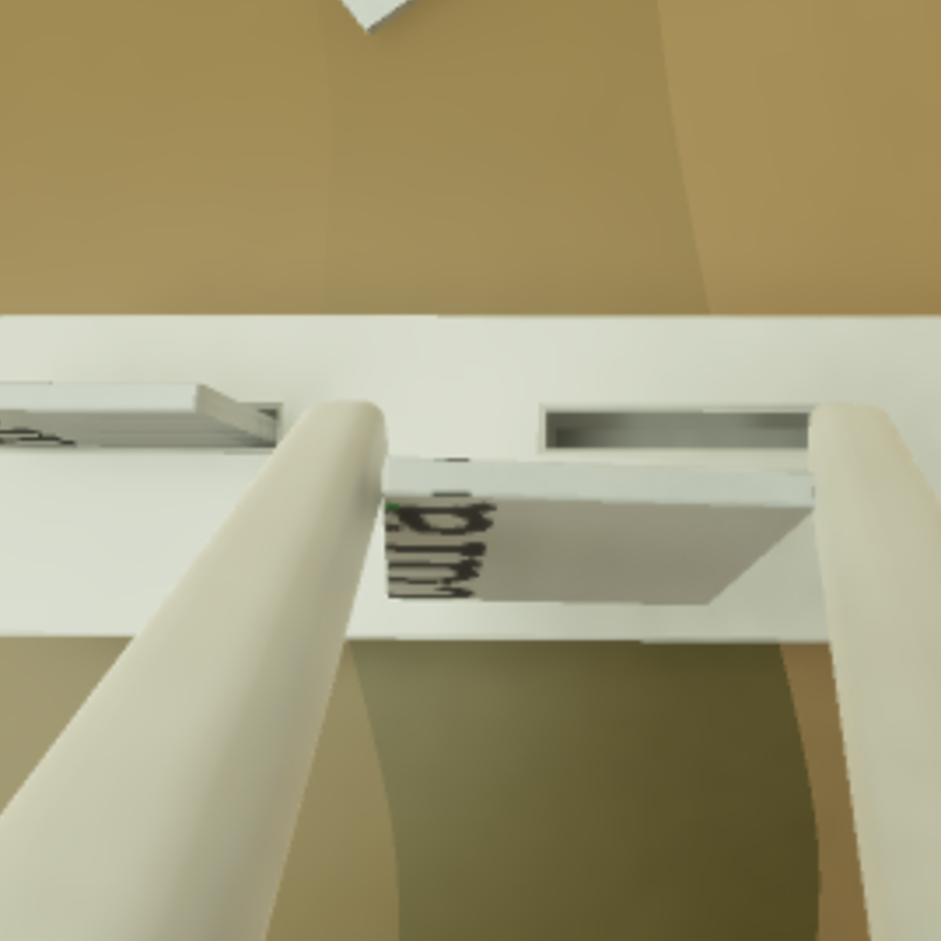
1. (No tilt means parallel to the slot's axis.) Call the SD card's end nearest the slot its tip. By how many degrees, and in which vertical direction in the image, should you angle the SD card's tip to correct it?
10° up
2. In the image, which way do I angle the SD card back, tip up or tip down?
Tip up
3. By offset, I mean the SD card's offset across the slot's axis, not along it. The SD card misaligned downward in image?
Yes
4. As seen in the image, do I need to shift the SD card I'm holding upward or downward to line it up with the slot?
upward
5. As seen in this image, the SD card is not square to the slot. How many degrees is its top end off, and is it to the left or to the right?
10 degrees, to the right
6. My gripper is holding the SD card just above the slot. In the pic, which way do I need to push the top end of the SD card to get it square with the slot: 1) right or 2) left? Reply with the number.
2
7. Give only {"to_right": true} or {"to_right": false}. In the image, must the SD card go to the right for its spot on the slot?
{"to_right": true}
